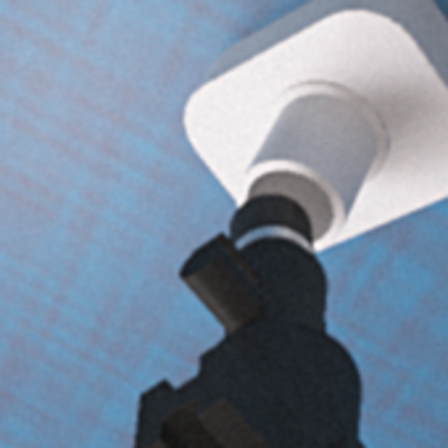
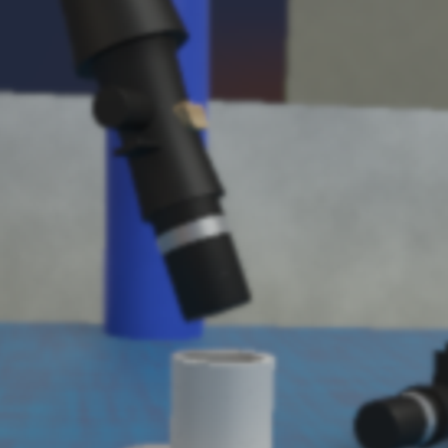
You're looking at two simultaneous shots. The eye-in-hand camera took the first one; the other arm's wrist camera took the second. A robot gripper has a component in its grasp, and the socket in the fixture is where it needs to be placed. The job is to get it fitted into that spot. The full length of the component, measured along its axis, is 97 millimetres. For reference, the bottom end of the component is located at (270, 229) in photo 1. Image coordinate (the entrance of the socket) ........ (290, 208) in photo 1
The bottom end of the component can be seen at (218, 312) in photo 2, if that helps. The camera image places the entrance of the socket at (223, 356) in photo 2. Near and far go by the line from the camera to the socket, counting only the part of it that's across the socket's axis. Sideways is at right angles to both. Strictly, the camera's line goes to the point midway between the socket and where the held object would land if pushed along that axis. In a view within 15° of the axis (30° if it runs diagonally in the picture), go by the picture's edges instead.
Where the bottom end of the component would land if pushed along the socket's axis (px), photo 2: (217, 357)
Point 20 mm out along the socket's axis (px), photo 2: (226, 253)
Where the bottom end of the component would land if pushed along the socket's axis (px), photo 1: (286, 199)
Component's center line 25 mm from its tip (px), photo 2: (177, 188)
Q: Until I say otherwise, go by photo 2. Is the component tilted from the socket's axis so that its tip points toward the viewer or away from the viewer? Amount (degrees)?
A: 10.6° toward
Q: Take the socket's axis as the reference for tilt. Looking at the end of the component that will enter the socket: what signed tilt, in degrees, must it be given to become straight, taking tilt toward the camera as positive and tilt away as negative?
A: -10.6°
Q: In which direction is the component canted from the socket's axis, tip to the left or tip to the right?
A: Right
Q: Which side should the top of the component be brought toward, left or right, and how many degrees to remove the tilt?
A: Right, 20.4°
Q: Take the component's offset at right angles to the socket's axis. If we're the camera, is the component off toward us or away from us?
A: toward us
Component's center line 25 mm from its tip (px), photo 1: (273, 299)
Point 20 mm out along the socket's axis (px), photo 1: (253, 278)
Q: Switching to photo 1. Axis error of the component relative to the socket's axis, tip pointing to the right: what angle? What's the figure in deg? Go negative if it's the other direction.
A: -12.8
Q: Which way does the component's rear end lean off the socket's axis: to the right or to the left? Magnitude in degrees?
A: 12.8° right
